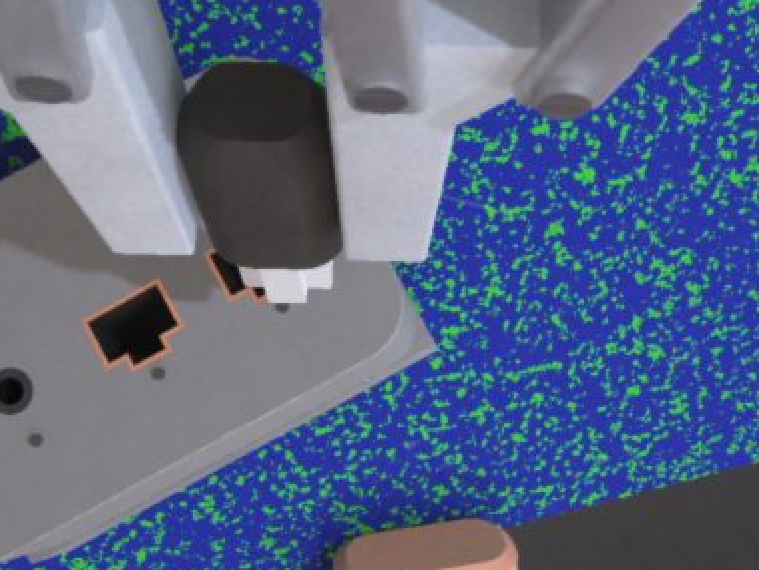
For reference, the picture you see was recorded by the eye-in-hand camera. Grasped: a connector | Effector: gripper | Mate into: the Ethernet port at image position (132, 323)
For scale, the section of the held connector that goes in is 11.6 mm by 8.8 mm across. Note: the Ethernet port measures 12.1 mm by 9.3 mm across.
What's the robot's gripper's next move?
Swing the connector's tail end 4 degrees to the left and 15 degrees toward the bottom of the picture, pivoting on its tip. Roll it 30 degrees anticlockwise, as seen from its tail end. Shift the connector 26 mm to the left and 7 mm toward the bottom of the picture. Then push it straight in.
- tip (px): (289, 265)
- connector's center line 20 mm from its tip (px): (275, 204)
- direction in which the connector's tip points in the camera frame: [-0.04, 0.29, 0.96]
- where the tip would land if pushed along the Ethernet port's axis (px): (306, 279)
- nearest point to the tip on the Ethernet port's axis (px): (97, 314)
